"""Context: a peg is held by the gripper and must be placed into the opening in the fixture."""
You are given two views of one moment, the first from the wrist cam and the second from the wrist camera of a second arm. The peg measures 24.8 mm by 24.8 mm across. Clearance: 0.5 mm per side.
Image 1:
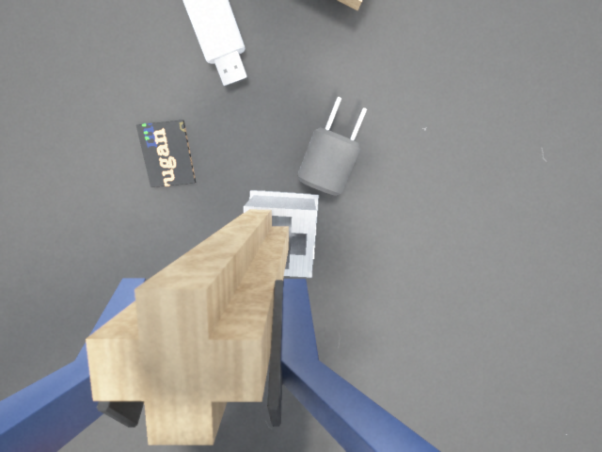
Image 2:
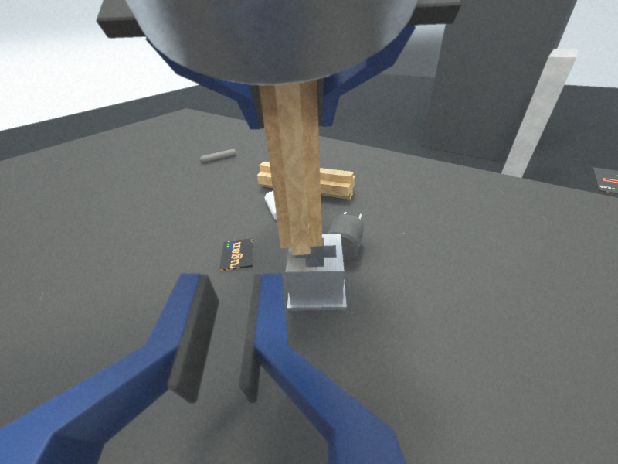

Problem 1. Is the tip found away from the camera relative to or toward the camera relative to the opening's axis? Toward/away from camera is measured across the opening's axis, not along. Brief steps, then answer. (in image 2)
Image 2: tip at (301, 242), opening at (314, 251)
Image 1: tip at (260, 237), opening at (278, 243)
Let g be the gap along the axis, d the offset away from image 2's camera, and s the offset to the right in image 2
s ≈ -7.6 mm
In image 2 it looks 6.0 mm out along the axis: 0.74 g + 0.67 d + 0.02 s = 6.0
In image 1 it looks -0.8 mm out along the axis: 0.33 g - 0.91 d - 0.24 s = -0.8
Solving: g = 4.3 mm, d = 4.4 mm
Answer: away
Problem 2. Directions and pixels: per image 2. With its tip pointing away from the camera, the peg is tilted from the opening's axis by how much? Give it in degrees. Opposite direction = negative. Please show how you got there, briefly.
Tip at (301, 242)
50 mm back along its center line: (294, 161)
If it were straight, that would be at (294, 165)
The difference has a component of 4.4 px away from the camera
At about 0.84 px/mm, that's 4.4 / 0.84 = 5.2 mm
Its back end leans asin(5.2 / 50) = 6° that way, so its tip points toward the camera
Answer: -6
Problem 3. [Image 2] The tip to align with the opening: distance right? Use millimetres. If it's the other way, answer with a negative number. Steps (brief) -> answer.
Tip at (301, 242), opening at (314, 251)
Gap along the axis ≈ 4.3 mm
Pushed straight in, it lands at (302, 247)
Its miss has a component of 12.4 px left
Scale that way ≈ 1.64 px/mm
Offset = 12.4 / 1.64 = 7.6 mm
Answer: 7.6
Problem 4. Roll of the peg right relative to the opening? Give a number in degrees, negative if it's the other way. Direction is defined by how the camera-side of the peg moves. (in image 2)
3
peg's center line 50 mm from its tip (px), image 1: (238, 271)
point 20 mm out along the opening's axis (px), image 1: (275, 258)
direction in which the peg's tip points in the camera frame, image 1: [-0.01, -0.18, 0.98]
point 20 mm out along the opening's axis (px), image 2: (313, 225)
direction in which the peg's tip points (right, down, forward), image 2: [0.05, 0.85, 0.53]
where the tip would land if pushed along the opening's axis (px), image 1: (261, 234)
